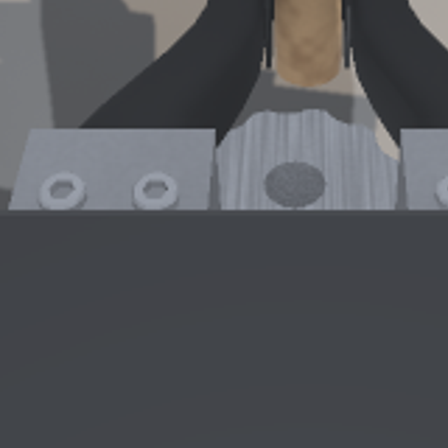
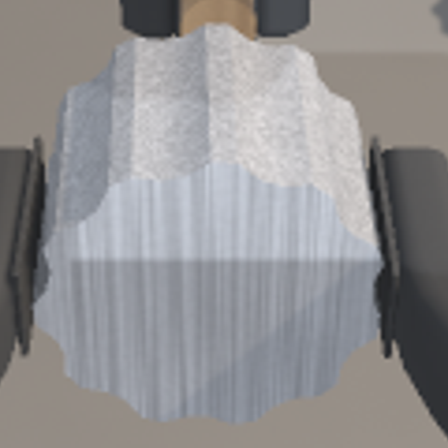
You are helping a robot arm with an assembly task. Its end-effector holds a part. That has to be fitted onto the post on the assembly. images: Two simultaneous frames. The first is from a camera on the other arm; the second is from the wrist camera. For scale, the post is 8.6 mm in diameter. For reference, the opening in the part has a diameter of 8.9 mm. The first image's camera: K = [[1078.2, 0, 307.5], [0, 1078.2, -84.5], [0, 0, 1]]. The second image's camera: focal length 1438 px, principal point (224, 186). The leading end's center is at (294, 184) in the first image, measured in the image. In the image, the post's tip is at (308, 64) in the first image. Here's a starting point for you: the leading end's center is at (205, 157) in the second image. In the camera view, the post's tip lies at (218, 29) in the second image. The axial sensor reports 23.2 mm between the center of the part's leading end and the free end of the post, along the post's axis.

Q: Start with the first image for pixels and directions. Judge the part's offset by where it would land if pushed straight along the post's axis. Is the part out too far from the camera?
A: Yes
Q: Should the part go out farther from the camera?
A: No
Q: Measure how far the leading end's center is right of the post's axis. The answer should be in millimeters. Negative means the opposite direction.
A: -2.0
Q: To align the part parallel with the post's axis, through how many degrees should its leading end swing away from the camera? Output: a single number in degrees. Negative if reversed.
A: +0.9
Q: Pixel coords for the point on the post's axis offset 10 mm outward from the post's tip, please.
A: (308, 121)
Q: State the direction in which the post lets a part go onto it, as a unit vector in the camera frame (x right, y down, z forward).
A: [0.00, -0.85, -0.53]
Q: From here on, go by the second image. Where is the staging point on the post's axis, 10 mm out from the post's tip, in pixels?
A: (221, 76)
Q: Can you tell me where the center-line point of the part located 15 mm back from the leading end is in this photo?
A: (208, 253)
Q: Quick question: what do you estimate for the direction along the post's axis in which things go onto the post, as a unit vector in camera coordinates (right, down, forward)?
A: [-0.03, -0.60, 0.80]
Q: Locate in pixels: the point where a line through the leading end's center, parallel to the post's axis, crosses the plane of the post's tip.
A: (201, 39)
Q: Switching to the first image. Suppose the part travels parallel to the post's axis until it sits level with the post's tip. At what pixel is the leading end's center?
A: (293, 58)
